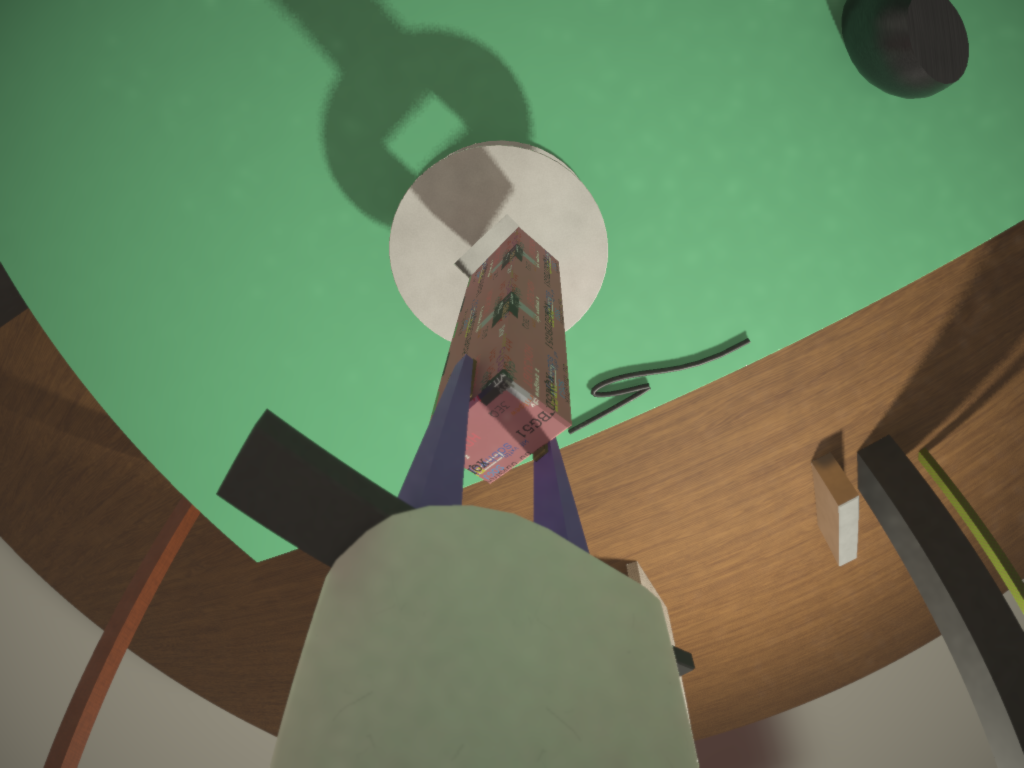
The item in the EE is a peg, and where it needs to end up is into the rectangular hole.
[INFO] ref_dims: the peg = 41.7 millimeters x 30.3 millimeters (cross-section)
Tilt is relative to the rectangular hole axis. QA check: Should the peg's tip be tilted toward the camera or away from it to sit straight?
The tip should be tilted 6° away from the camera.

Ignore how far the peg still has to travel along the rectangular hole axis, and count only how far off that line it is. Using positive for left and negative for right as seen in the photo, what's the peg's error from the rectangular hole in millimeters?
-8.7 mm

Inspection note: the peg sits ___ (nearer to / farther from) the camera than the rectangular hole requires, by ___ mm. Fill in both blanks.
Nearer to, 1.2 mm

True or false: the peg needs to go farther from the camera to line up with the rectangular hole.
True

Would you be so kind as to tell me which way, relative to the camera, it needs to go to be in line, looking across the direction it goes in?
Away from the camera

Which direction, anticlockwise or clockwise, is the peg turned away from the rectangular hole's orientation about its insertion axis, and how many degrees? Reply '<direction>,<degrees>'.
anticlockwise,4

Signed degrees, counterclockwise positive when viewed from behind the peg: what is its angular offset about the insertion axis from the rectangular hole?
+4
